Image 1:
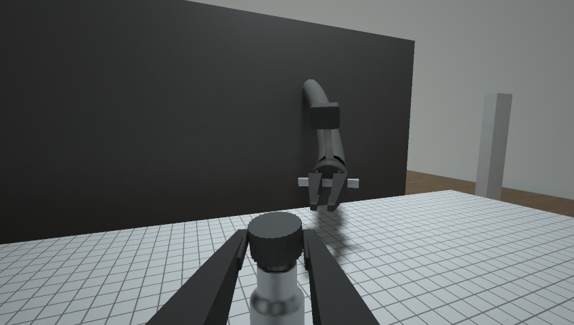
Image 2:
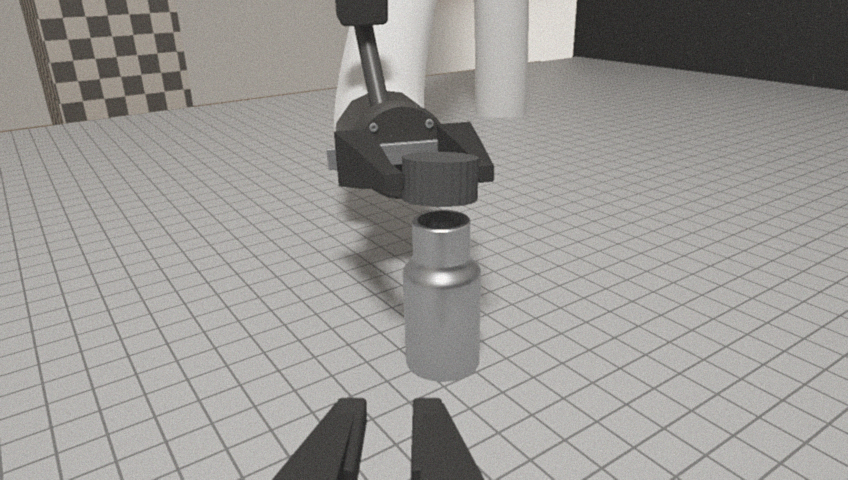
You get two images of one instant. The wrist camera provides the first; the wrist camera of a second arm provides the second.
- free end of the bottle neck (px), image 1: [277, 261]
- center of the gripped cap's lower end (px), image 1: [277, 249]
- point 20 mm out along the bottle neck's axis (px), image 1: [276, 234]
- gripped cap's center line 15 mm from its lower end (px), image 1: [275, 230]
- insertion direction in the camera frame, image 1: [0.00, 0.99, 0.13]
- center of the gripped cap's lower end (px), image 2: [439, 199]
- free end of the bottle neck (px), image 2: [441, 219]
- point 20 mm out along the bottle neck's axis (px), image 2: [440, 179]
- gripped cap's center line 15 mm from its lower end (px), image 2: [440, 167]
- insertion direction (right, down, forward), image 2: [0.02, 0.92, 0.40]
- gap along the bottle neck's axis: 0.0096 m
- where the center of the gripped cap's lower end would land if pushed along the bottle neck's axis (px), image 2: [439, 218]
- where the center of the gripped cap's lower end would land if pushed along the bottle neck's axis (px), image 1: [277, 263]
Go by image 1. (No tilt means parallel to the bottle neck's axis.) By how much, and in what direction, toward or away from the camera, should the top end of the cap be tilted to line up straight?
7° away from the camera
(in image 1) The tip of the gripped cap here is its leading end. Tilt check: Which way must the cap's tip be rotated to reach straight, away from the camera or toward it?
The tip must be rotated 7° toward the camera.
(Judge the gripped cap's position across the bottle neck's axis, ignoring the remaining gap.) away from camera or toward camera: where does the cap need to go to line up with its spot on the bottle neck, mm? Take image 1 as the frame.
away from camera, 2.0 mm
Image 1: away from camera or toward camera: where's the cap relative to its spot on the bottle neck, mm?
toward camera, 2.0 mm
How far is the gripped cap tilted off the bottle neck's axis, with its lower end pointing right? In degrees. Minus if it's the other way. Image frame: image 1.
4
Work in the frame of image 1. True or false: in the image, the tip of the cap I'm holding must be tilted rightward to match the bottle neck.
False
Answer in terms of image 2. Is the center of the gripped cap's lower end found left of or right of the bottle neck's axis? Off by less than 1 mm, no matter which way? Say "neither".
neither
